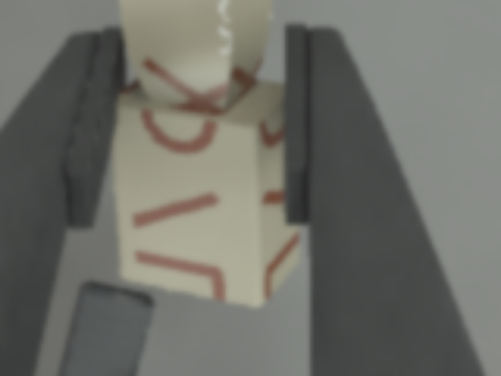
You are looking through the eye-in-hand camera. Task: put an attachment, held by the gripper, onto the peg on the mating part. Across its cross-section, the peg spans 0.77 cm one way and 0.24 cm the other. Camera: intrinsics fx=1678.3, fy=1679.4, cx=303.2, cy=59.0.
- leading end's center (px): (211, 270)
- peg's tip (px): (119, 289)
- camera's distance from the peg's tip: 17.0 cm
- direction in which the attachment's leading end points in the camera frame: [0.02, 0.92, 0.40]
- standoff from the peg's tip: 5 mm
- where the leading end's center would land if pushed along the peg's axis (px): (200, 309)
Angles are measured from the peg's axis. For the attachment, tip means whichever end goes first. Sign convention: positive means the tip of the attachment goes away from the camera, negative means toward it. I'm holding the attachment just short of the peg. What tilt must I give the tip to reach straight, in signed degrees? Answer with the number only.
-5.7
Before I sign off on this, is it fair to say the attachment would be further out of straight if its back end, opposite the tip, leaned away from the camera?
No
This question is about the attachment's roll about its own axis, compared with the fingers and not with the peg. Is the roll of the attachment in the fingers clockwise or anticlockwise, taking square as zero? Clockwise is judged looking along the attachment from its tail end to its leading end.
clockwise
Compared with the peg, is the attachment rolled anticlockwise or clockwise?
clockwise
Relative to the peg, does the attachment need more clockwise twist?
No.
